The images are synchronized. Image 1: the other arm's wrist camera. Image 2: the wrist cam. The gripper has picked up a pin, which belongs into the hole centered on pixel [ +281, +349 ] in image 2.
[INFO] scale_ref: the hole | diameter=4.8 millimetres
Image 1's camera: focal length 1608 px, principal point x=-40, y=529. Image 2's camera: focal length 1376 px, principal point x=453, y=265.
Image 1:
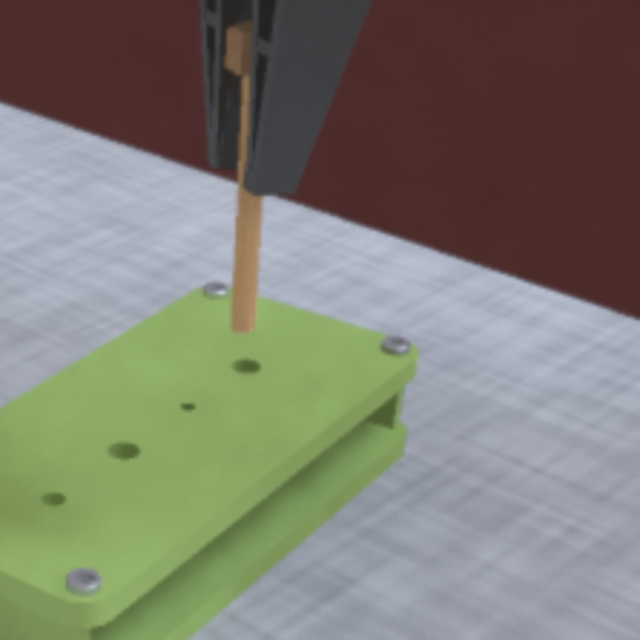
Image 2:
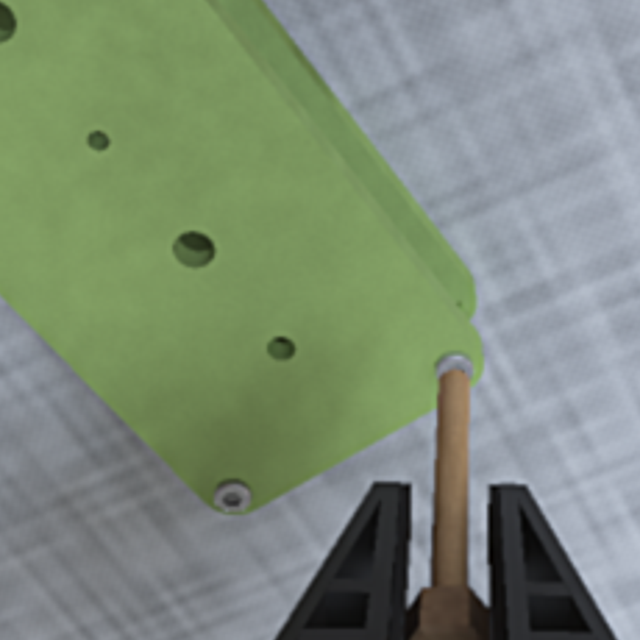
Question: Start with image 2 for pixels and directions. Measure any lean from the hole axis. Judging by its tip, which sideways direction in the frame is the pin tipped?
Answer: Right
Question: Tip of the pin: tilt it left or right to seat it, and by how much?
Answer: Left by 3°
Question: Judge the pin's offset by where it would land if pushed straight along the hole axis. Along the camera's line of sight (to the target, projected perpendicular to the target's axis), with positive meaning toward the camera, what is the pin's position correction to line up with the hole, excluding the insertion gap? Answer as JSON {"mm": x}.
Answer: {"mm": -24.9}
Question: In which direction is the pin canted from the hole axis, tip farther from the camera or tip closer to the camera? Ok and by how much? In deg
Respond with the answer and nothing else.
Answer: 0°
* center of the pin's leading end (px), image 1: x=242, y=329
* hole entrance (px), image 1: x=53, y=498
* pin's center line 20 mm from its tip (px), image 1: x=249, y=212
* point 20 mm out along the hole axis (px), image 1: x=54, y=406
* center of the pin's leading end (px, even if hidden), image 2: x=453, y=380
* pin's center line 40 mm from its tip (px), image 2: x=448, y=597
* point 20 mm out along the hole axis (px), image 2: x=273, y=420
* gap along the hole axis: 44.3 mm
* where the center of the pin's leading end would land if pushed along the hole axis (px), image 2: x=441, y=220
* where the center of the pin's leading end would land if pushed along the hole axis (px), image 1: x=224, y=551
